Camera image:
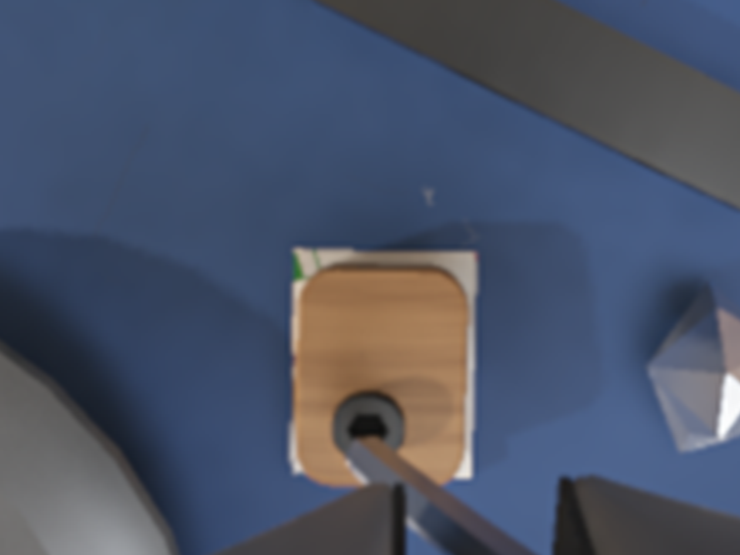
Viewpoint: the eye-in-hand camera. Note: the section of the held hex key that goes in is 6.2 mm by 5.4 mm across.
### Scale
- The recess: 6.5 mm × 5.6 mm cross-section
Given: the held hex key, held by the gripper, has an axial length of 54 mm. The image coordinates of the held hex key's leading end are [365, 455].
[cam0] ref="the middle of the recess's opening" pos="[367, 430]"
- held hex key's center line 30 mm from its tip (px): [457, 532]
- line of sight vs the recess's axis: 15.5°
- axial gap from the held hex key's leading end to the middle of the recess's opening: 10.1 mm
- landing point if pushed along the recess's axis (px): [367, 436]
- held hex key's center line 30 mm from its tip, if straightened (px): [353, 534]

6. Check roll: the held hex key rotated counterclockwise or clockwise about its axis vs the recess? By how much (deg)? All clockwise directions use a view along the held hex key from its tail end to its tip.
counterclockwise, 1.2°

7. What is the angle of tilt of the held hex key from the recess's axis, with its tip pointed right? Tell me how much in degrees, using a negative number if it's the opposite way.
-21.0
